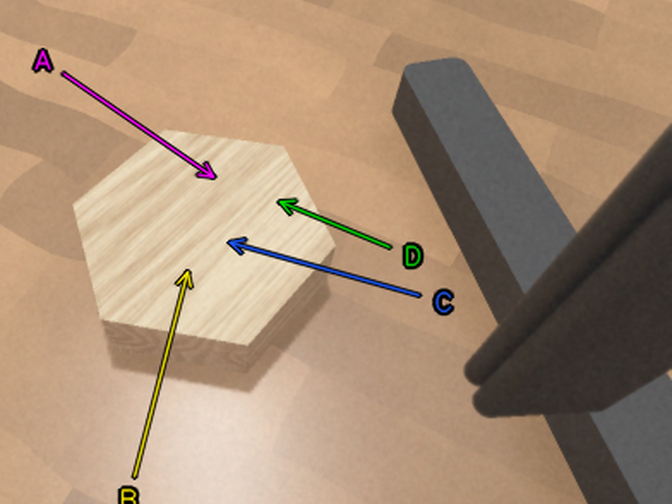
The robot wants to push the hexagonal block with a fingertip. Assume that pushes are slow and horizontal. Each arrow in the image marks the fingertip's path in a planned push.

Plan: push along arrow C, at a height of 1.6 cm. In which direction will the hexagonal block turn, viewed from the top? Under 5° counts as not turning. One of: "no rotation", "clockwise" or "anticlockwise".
no rotation
